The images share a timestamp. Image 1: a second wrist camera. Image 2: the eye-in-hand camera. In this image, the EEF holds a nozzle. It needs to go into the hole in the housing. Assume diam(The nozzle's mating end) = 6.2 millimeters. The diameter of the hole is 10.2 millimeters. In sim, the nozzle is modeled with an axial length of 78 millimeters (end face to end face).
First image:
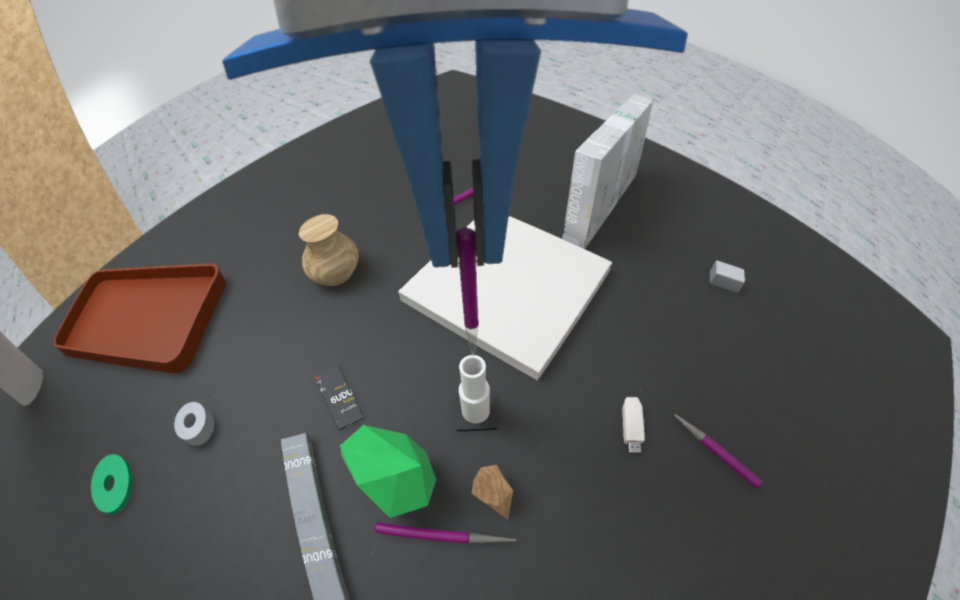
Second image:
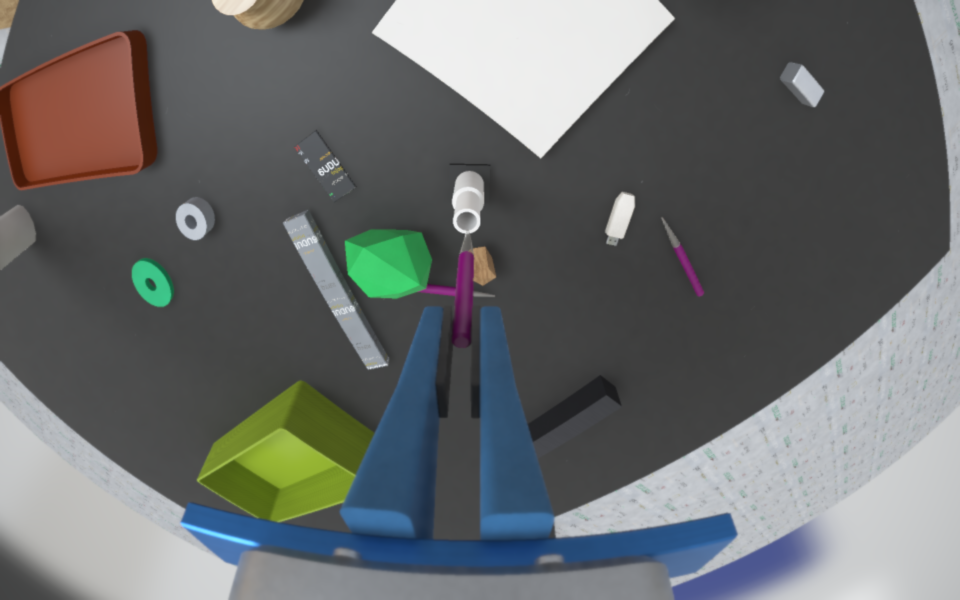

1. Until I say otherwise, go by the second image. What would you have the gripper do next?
It's lined up and straight, so guide it straight in.
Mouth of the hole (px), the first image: (472, 366)
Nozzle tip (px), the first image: (473, 355)
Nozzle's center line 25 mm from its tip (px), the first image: (471, 324)
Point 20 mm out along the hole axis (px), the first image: (470, 344)
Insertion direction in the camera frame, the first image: [0.02, 0.63, 0.78]
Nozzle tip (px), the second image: (468, 230)
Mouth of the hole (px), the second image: (466, 221)
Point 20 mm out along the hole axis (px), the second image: (465, 239)
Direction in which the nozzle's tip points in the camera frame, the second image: [0.00, -0.57, 0.82]
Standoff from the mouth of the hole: 10.6 mm
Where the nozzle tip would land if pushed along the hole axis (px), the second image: (468, 221)
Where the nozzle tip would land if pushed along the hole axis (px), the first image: (474, 366)
